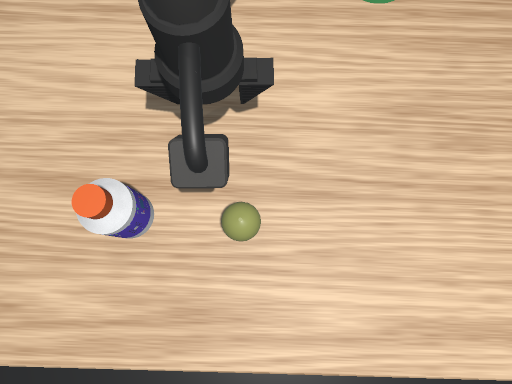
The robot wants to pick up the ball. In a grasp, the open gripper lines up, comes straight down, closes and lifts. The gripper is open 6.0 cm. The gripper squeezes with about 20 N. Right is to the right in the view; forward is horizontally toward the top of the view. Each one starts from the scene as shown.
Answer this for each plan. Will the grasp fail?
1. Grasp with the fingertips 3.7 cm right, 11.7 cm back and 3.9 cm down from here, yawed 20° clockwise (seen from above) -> No.
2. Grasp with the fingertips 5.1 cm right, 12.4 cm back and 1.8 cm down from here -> Yes.
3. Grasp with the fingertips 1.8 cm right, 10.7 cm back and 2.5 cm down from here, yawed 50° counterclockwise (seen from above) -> Yes.
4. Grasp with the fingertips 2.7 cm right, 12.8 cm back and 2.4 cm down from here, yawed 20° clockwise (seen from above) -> No.
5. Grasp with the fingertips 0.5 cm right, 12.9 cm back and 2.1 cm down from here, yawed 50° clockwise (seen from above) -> Yes.
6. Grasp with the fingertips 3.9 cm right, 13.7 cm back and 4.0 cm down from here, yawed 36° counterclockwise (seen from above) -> No.
